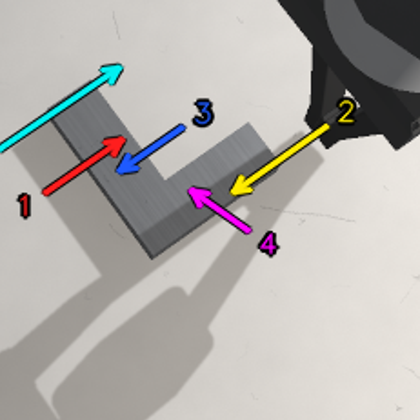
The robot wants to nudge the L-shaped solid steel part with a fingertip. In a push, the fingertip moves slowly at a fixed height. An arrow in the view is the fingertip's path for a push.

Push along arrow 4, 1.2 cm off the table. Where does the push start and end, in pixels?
From (248, 230) to (192, 191)

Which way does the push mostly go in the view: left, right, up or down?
left

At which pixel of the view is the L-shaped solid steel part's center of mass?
(157, 172)

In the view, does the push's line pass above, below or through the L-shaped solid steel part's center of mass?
Through it

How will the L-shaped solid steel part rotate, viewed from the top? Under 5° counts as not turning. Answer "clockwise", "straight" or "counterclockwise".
straight
